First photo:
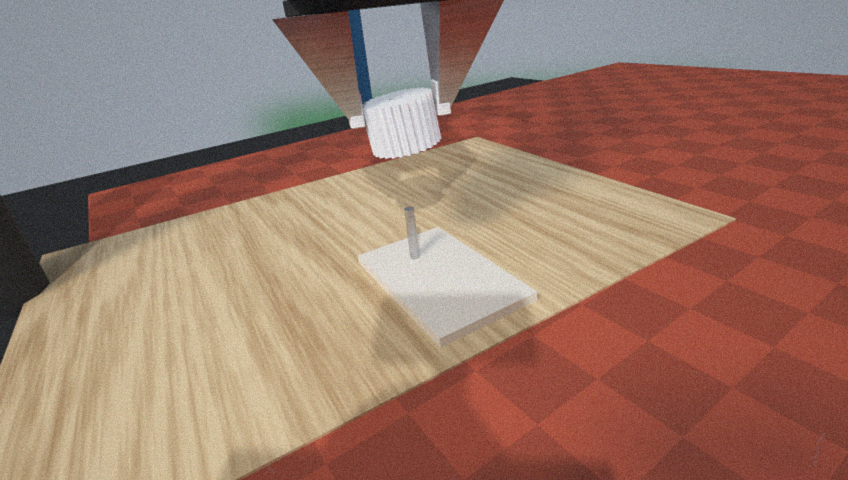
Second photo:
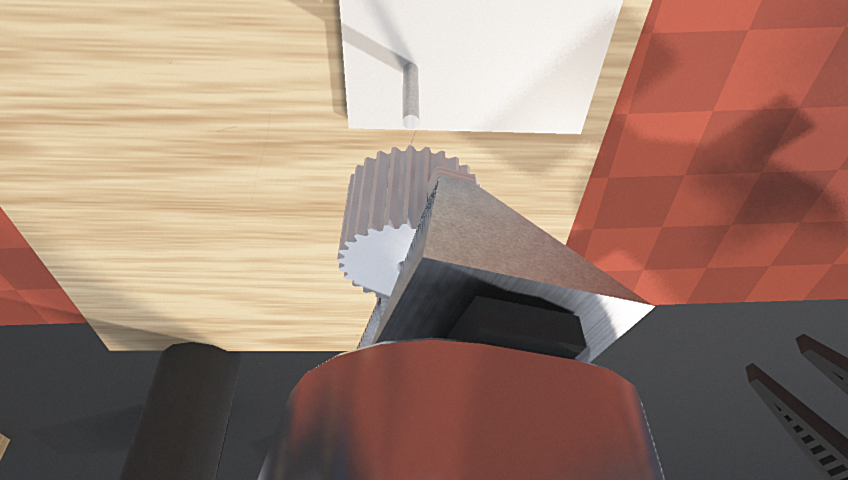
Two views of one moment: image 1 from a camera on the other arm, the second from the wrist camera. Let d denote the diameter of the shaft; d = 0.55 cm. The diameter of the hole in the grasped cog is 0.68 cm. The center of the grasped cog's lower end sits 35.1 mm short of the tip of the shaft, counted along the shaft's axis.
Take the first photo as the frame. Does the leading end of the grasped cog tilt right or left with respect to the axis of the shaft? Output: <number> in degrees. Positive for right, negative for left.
7
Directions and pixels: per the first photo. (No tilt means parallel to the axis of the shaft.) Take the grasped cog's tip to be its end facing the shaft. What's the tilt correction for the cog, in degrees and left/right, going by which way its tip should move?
7° left
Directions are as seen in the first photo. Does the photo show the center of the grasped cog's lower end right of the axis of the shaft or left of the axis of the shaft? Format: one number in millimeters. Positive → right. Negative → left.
2.8
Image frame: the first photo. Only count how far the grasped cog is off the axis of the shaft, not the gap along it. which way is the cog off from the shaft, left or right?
right
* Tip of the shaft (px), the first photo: [409, 208]
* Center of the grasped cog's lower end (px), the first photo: [407, 145]
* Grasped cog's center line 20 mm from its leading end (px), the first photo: [397, 105]
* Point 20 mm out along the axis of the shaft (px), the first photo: [404, 174]
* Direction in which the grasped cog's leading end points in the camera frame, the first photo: [0.21, 0.85, 0.48]
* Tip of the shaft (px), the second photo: [411, 122]
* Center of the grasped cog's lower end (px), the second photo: [414, 192]
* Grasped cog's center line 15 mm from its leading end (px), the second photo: [411, 238]
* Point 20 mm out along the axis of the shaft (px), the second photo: [411, 163]
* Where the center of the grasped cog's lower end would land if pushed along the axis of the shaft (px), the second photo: [413, 115]
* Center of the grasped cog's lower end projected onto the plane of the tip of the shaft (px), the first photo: [414, 207]
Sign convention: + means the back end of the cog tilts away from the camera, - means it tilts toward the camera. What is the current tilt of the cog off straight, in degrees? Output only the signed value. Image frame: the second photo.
+6
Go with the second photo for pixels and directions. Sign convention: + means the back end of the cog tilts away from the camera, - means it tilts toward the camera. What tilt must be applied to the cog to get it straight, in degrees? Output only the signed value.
-6
